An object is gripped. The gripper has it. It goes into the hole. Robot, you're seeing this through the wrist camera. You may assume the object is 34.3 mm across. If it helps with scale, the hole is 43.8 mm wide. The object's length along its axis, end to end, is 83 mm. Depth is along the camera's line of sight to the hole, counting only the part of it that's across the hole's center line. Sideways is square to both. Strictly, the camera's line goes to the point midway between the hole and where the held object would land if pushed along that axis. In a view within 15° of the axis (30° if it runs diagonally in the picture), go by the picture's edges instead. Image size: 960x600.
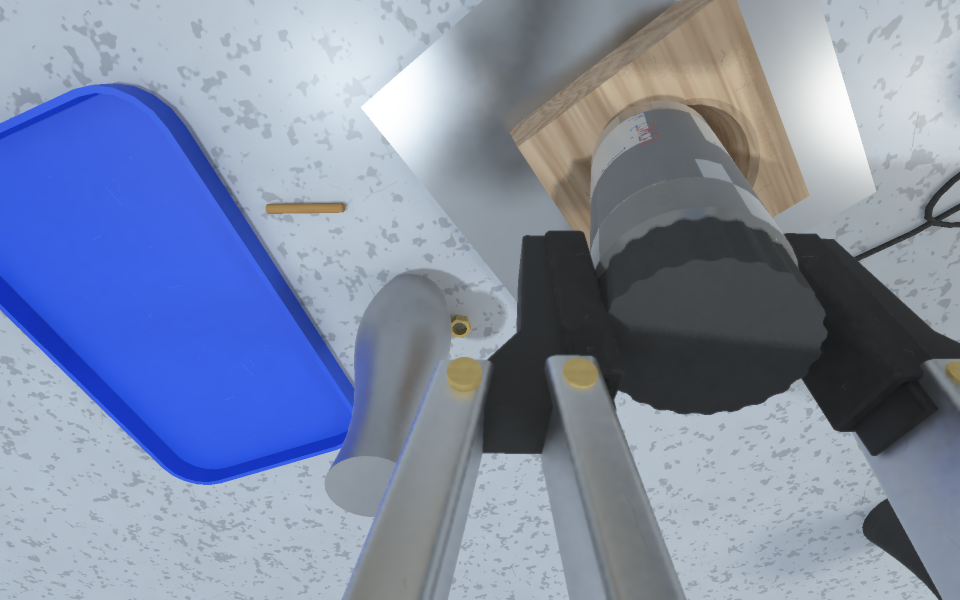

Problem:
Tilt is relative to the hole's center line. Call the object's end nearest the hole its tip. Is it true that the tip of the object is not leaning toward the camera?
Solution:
Yes
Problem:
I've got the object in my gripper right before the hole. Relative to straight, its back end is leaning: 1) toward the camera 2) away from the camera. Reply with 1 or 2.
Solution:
1
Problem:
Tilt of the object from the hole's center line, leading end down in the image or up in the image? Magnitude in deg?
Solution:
up, 14 deg
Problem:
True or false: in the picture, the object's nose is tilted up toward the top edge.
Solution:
True
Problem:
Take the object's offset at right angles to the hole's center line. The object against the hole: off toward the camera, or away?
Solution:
toward the camera
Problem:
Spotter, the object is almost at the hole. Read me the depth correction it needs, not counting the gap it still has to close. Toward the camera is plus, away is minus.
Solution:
-17.4 mm
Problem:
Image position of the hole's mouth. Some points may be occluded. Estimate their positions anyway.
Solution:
[684, 178]
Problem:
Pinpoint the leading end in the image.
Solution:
[649, 159]
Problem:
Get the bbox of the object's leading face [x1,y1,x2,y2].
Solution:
[597, 106, 704, 205]
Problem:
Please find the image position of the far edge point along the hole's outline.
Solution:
[735, 207]
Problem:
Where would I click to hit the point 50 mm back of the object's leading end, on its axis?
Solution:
[673, 242]
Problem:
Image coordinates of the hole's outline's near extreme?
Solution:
[629, 147]
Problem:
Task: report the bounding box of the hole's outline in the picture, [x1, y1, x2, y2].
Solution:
[617, 105, 753, 241]
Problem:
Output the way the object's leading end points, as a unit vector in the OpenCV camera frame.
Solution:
[0.20, -0.60, 0.78]
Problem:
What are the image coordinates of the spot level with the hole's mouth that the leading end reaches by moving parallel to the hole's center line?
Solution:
[640, 154]
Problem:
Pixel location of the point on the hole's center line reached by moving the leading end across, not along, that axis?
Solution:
[695, 184]
